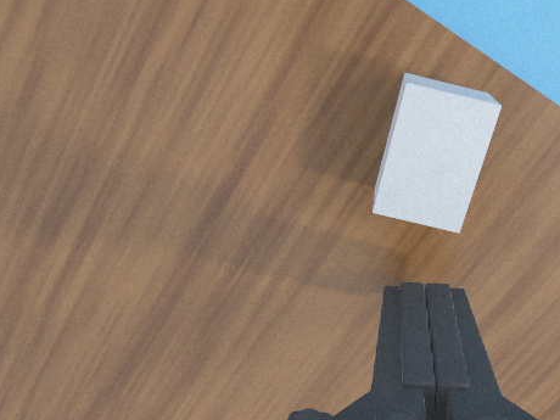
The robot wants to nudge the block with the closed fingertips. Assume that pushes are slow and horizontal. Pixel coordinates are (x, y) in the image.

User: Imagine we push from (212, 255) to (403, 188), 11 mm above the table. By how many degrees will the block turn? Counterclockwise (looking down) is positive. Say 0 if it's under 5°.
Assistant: 34
